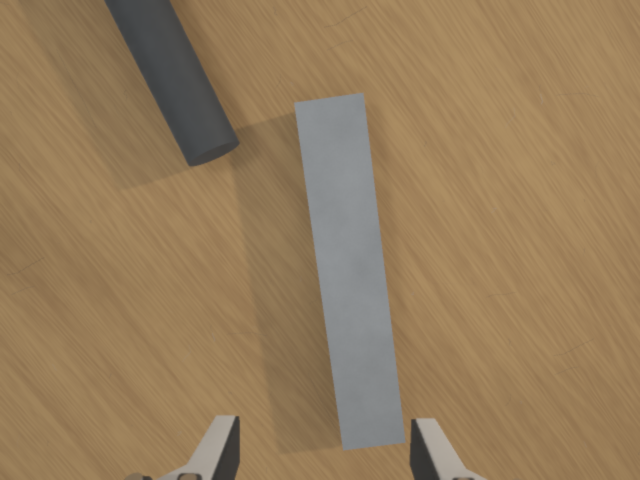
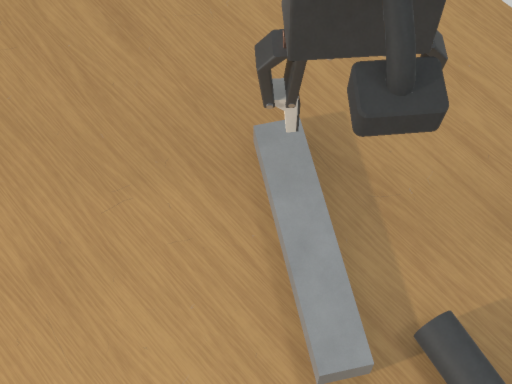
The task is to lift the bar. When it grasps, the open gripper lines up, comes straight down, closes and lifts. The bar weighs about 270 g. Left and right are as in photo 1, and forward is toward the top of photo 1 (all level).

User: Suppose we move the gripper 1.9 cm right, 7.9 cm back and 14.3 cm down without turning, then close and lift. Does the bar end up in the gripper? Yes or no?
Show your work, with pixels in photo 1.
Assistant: Open fingertips: [306, 420] and [391, 421]
Their height above the table: 1.2 cm
Way in: a finger hits the bar at [394, 443].
Answer: No

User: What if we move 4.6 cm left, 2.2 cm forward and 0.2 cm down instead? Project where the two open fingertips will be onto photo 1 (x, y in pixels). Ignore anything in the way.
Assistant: [116, 379] and [286, 382]

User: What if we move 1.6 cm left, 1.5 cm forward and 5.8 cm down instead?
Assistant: [230, 341] and [354, 343]

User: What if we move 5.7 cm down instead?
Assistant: [262, 370] and [386, 372]
